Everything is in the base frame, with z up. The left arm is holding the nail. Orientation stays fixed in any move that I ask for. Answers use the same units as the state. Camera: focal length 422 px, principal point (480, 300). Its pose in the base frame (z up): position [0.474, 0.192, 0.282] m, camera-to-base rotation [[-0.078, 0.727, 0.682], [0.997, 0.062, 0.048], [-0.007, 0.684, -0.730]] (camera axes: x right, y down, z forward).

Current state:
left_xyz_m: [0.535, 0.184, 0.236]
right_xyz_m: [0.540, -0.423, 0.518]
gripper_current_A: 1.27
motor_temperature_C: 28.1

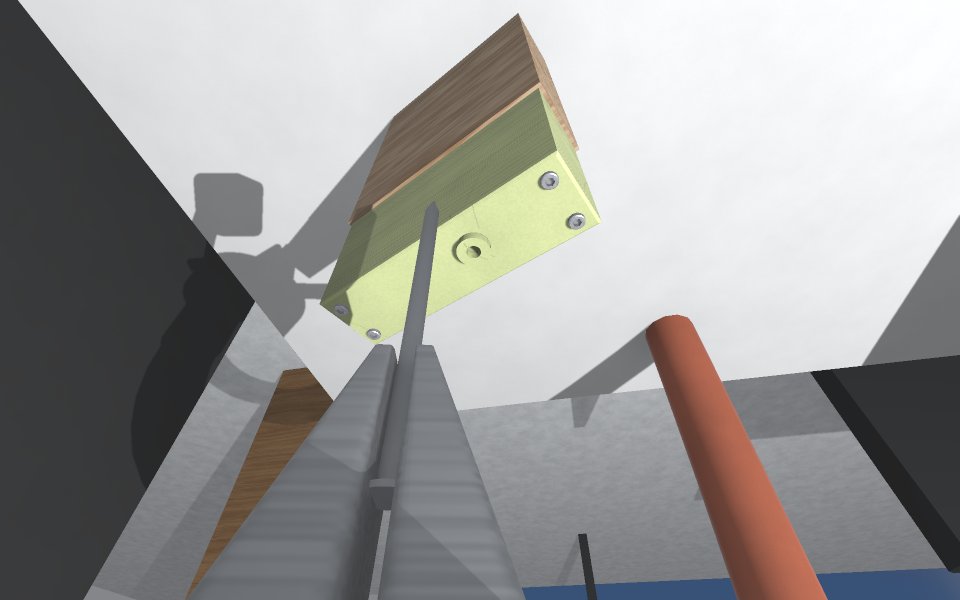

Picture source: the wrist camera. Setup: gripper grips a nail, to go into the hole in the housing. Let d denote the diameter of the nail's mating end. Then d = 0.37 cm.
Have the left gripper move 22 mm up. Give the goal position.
[0.535, 0.184, 0.258]
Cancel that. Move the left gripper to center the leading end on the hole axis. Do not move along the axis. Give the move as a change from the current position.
[0.016, 0.012, 0.000]
